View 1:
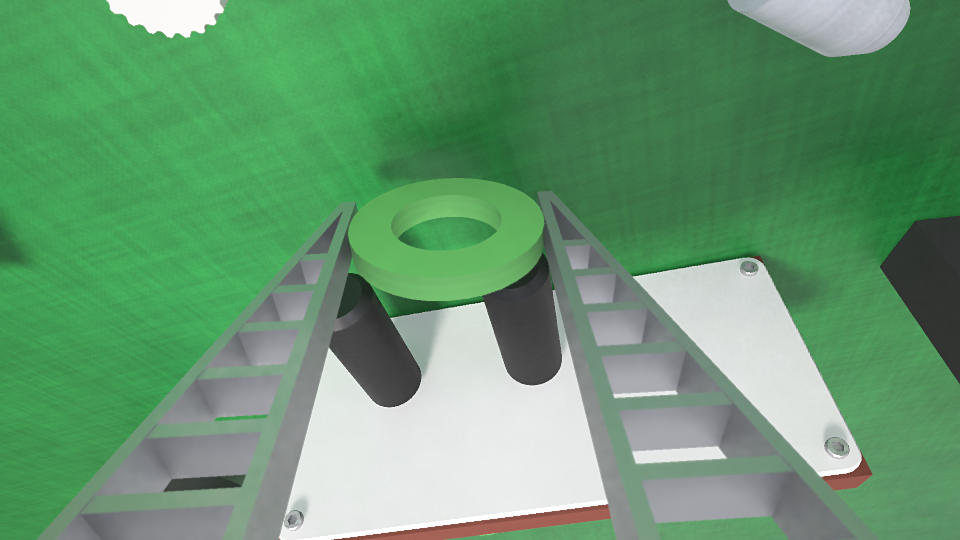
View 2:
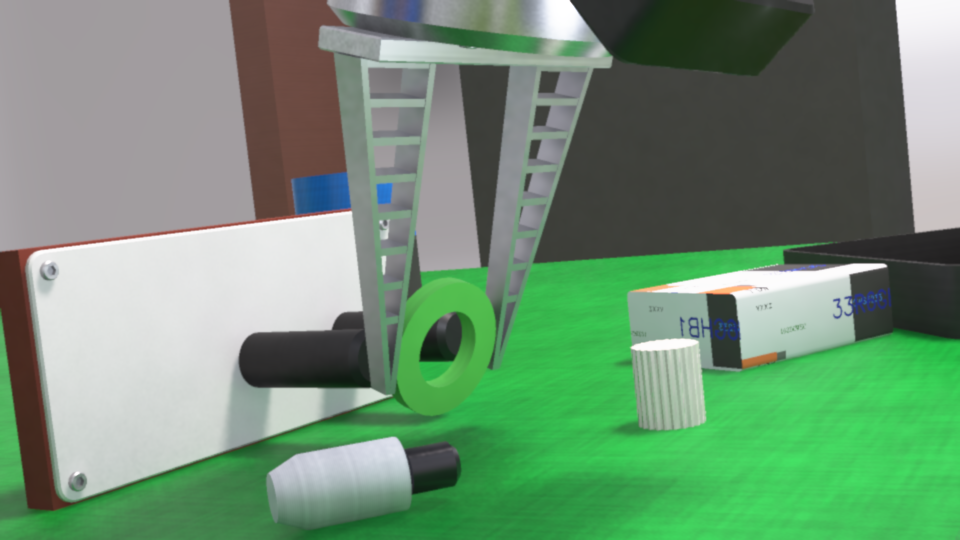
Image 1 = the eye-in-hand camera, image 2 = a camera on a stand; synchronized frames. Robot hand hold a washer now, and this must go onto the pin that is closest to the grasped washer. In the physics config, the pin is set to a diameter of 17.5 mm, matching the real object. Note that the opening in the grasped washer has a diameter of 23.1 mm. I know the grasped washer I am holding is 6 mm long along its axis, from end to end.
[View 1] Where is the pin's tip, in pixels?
(511, 265)
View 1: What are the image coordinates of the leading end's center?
(448, 243)
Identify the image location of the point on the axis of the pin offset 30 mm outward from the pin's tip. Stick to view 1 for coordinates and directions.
(489, 171)
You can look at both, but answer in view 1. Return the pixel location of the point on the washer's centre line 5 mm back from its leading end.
(446, 223)
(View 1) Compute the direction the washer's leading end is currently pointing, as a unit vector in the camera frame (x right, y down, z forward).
[0.04, 0.82, 0.57]
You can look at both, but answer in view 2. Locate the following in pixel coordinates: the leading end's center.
(434, 343)
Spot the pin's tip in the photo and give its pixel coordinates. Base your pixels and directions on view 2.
(372, 358)
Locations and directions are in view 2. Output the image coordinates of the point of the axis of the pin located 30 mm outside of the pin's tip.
(456, 357)
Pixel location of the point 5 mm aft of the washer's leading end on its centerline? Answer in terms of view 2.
(446, 348)
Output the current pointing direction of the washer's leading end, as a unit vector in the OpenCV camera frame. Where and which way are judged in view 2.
[-0.72, -0.26, 0.65]
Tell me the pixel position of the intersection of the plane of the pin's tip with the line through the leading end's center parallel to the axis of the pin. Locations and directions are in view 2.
(396, 344)
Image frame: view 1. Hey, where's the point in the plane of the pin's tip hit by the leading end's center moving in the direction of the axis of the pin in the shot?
(462, 281)
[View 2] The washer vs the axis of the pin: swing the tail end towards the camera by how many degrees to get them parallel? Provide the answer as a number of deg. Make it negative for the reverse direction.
-7
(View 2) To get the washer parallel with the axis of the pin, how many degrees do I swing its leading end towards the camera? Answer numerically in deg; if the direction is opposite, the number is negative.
7
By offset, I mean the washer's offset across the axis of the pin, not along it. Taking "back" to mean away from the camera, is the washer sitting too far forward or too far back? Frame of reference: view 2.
too far back
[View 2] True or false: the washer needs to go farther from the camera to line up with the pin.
False
